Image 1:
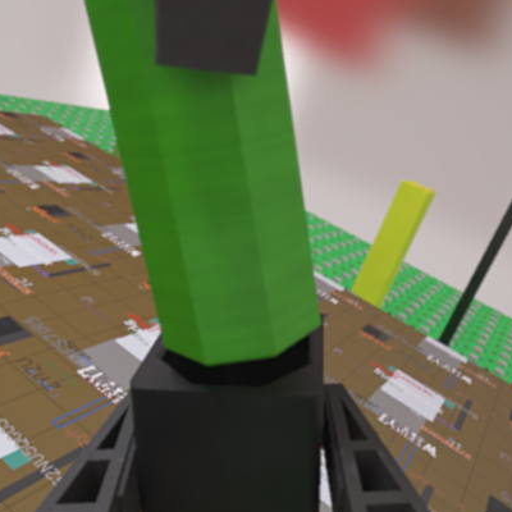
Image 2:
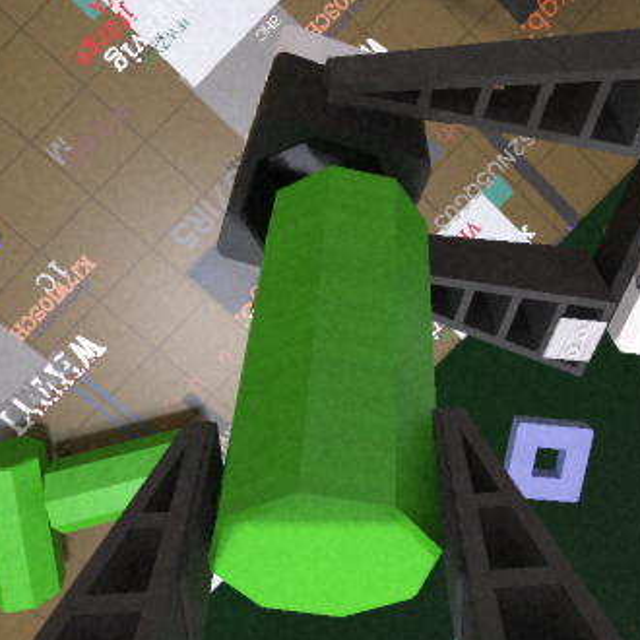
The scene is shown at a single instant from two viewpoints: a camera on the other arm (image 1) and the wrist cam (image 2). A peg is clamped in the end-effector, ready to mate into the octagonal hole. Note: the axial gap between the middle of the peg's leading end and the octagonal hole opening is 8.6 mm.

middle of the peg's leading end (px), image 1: (244, 325)
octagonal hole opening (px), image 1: (238, 344)
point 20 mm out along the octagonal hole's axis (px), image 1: (237, 274)
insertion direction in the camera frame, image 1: [-0.01, 0.96, 0.28]
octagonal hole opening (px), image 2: (321, 210)
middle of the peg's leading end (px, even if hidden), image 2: (346, 226)
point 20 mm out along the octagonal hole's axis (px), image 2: (318, 254)
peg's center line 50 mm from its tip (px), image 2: (334, 388)
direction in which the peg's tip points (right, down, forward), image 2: [0.01, -0.62, 0.78]
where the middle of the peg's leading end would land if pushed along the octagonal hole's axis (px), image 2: (346, 209)
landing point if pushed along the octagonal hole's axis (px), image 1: (244, 355)
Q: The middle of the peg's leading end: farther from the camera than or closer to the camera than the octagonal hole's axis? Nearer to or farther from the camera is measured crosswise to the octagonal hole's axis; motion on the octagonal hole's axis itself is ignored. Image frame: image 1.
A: closer
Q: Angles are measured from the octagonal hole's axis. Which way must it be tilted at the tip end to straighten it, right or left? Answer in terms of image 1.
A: left
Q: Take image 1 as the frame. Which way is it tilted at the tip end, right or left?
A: right
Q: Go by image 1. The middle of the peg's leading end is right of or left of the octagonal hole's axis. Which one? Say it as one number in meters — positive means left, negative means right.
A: -0.002
